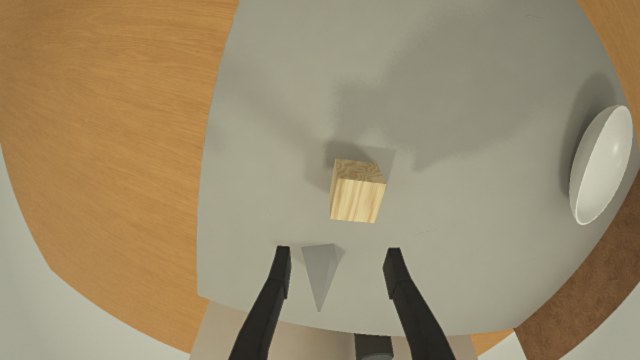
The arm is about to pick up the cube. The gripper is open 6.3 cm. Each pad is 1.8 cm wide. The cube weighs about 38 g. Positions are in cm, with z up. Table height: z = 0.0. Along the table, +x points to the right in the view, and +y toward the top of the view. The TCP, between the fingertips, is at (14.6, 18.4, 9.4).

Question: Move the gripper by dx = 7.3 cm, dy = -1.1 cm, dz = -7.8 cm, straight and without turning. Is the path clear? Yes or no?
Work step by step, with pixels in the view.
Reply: Path of the gripper's tip: (338, 258) to (407, 205)
Height above the table: 9.4 cm to 1.6 cm
After 7.5 cm, a finger hits the cube at (358, 208).
Answer: No

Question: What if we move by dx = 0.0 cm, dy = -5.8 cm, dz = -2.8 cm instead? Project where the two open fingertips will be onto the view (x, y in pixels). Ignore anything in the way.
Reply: (299, 277) and (368, 278)

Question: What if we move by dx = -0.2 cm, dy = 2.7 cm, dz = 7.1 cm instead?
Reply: (261, 338) and (420, 335)

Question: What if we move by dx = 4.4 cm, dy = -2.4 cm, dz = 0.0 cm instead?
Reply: (353, 279) and (432, 274)

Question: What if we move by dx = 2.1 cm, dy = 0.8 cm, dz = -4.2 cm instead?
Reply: (323, 210) and (401, 212)

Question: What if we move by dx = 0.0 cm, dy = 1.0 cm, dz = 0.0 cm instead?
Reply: (289, 246) and (387, 247)

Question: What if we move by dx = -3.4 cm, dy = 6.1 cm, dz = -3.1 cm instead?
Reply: (239, 152) and (336, 154)

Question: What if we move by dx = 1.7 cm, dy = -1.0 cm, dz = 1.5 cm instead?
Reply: (316, 284) and (410, 282)
